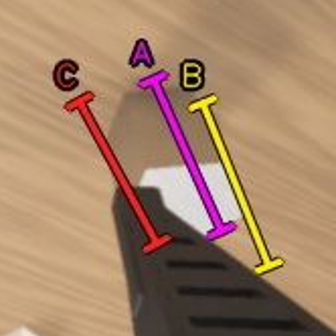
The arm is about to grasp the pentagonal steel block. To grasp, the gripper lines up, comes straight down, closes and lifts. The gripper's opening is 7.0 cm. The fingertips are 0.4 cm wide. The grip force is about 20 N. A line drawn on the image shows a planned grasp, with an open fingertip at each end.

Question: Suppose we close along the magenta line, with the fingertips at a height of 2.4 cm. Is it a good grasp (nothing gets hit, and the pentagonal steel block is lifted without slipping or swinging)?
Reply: Yes
